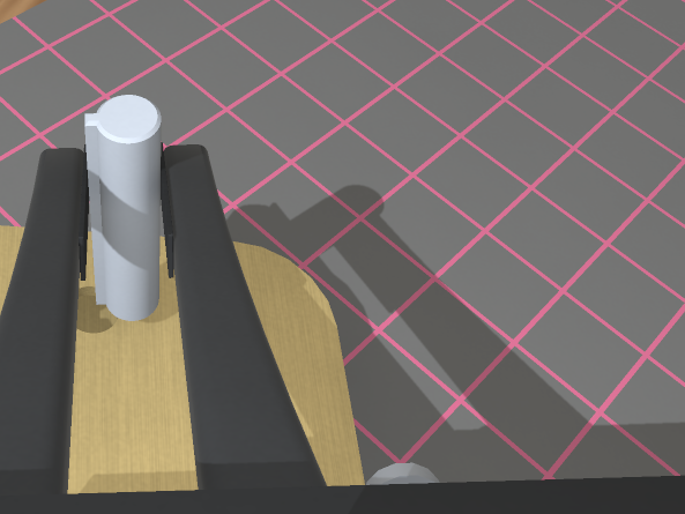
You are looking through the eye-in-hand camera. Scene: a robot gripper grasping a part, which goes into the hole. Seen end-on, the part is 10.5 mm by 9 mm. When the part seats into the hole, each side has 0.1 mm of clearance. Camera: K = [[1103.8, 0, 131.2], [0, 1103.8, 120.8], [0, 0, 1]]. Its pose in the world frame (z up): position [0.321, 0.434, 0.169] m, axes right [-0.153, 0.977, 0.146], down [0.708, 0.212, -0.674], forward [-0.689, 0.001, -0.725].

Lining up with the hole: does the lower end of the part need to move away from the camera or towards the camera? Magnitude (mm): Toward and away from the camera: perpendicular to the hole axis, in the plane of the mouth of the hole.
1 mm towards

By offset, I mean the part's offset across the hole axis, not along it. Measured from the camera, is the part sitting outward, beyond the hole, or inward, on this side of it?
Outward

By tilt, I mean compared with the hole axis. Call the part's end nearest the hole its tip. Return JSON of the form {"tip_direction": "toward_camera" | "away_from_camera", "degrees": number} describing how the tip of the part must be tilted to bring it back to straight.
{"tip_direction": "toward_camera", "degrees": 3}

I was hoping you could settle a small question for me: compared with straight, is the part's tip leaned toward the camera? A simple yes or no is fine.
No

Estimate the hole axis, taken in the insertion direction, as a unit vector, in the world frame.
[0.00, 0.00, -1.00]

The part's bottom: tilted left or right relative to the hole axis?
Right

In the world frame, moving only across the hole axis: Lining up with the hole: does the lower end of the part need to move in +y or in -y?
-y

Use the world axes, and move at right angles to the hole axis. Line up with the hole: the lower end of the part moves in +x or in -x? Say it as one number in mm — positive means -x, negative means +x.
-1

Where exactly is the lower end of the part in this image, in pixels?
(132, 299)

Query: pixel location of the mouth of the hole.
(91, 309)

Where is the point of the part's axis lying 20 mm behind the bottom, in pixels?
(130, 227)

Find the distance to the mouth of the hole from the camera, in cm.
18.9 cm

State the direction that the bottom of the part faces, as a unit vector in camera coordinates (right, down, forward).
[0.01, 0.67, 0.74]

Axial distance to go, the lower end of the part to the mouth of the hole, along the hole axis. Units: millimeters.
4 mm

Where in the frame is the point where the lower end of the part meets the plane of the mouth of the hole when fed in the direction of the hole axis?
(128, 311)
